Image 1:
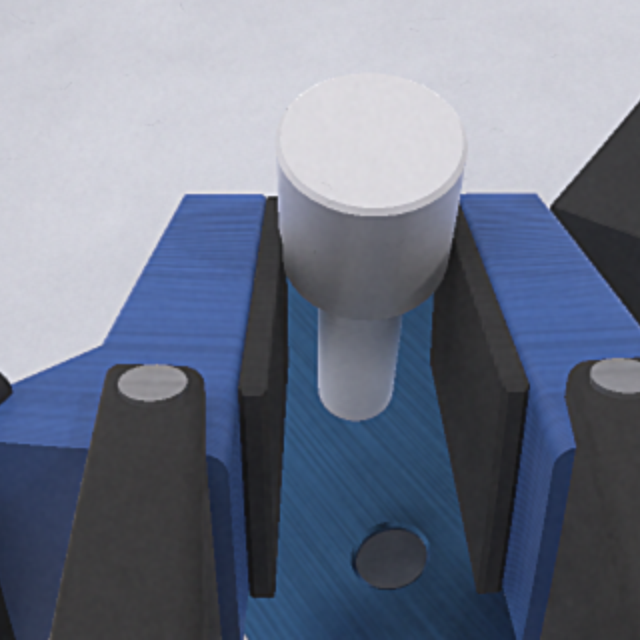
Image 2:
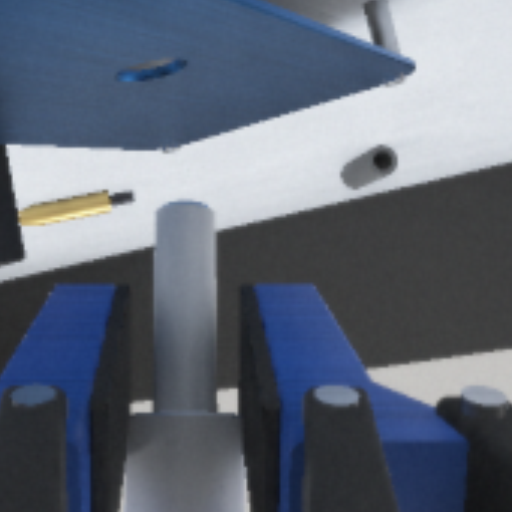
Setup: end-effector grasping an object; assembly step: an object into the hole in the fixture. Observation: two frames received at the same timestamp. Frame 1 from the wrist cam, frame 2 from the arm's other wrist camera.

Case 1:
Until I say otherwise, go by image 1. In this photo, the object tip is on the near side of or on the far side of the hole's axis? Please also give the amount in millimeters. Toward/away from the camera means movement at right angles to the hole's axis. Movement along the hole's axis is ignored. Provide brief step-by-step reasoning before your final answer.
Image 1: leading end at [355, 391], hole at [390, 555]
Image 2: leading end at [185, 207], hole at [151, 70]
Let g be the gap along the axis, d the offset away from image 1's camera, and s the offset to the right in image 1
s ≈ 2.0 mm
In image 1 it looks 22.3 mm out along the axis: 0.48 g + 0.88 d - 0.01 s = 22.3
In image 2 it looks 22.5 mm out along the axis: 0.97 g + 0.24 d + 0.05 s = 22.5
Solving: g = 19.4 mm, d = 14.8 mm
Answer: 14.8 mm to the far side
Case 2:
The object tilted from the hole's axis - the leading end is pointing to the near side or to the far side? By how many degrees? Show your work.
Leading end at [355, 391]
30 mm back along its center line: [364, 262]
If it were straight, that would be at [307, 226]
The difference has a component of 42.9 px to the near side
At about 6.16 px/mm, that's 42.9 / 6.16 = 7.0 mm
Its rear end leans asin(7.0 / 30) = 13° that way, so its leading end points to the far side
Answer: 13° to the far side
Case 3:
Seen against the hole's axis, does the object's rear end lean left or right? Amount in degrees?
9° right
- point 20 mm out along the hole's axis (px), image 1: [366, 481]
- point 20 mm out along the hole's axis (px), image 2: [178, 203]
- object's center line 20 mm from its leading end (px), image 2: [184, 333]
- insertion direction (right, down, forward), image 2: [-0.20, -0.97, 0.15]
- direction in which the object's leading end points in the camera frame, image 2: [0.00, -0.94, 0.34]
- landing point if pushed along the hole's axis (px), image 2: [161, 91]
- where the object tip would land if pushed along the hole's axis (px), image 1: [378, 469]
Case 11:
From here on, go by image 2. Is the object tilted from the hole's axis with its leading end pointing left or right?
right
